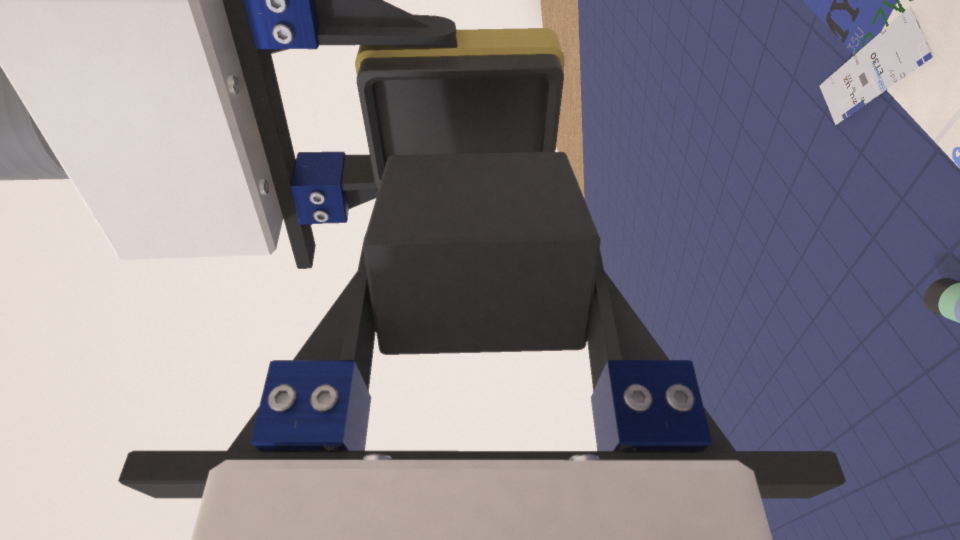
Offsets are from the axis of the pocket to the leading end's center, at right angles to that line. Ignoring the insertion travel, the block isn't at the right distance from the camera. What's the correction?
Bring it closer to the camera.

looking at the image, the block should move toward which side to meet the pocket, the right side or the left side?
the left side

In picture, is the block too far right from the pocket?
Yes

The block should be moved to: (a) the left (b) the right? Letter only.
a

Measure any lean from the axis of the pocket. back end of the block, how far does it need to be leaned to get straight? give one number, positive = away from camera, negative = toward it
+11.7°

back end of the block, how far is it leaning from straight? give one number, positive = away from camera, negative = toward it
-11.7°
